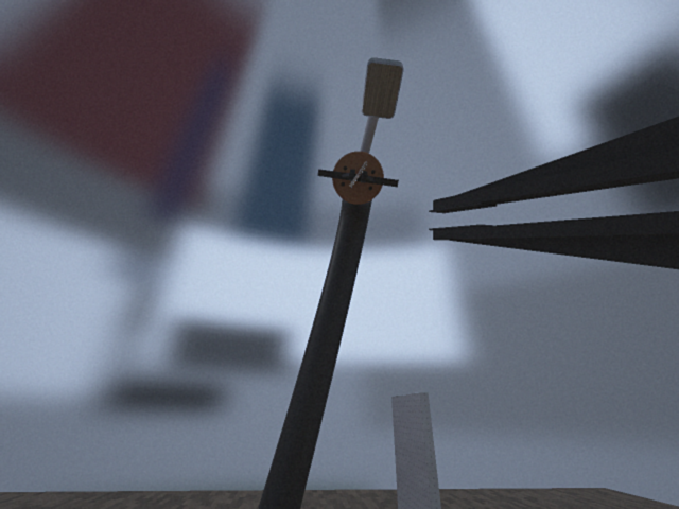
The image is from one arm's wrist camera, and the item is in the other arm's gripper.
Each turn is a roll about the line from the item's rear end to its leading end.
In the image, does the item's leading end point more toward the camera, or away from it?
Toward
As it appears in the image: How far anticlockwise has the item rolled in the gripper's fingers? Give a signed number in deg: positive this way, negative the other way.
-26.8
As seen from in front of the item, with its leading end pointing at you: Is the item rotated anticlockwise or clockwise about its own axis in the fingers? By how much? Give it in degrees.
Clockwise, 26.8°
